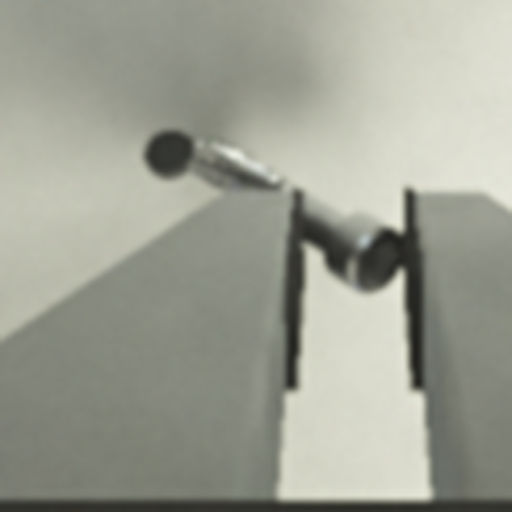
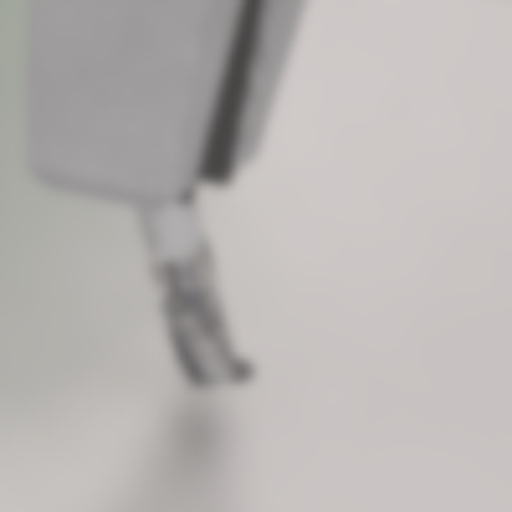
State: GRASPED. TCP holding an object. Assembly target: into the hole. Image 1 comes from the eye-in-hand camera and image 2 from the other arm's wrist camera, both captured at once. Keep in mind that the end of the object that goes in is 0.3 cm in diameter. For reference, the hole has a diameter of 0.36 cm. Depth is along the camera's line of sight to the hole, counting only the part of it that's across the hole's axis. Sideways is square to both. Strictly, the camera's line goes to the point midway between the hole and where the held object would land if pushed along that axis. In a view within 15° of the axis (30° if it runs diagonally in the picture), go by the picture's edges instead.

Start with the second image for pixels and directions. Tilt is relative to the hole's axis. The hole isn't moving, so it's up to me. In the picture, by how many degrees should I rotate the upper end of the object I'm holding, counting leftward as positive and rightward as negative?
-12°
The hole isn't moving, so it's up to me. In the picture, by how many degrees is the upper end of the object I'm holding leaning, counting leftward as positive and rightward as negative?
12°
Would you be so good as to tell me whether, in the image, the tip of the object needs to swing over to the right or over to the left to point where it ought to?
It needs to swing 12° over to the left.
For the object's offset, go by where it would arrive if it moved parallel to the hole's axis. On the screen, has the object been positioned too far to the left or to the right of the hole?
It has been positioned too far to the left.
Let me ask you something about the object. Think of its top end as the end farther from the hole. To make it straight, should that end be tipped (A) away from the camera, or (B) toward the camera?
A
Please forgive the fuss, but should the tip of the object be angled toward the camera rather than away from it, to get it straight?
Yes
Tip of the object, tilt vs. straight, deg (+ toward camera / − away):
-23°
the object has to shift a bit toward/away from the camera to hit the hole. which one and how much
away, 2 mm
